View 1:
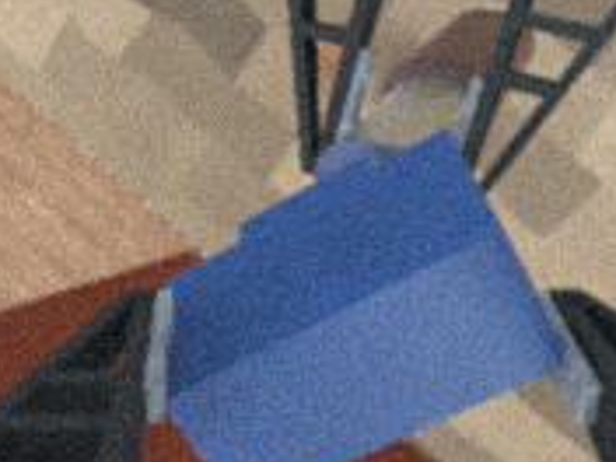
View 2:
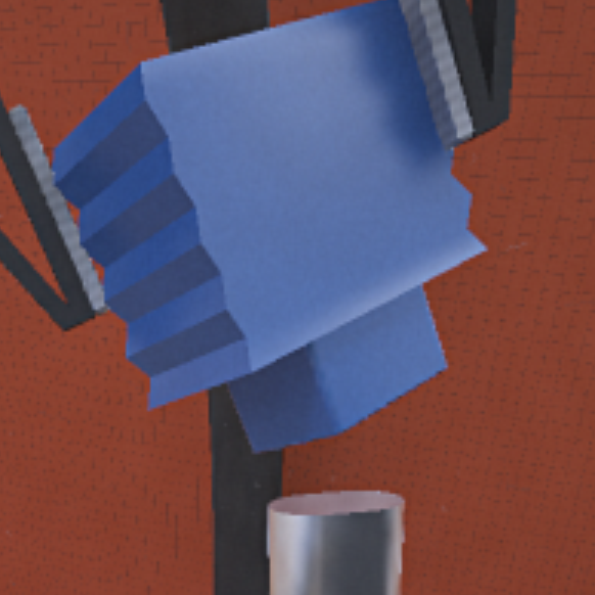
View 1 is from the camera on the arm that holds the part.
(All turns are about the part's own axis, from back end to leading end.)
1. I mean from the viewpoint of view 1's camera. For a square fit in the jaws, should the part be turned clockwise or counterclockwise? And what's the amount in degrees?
clockwise, 31 degrees
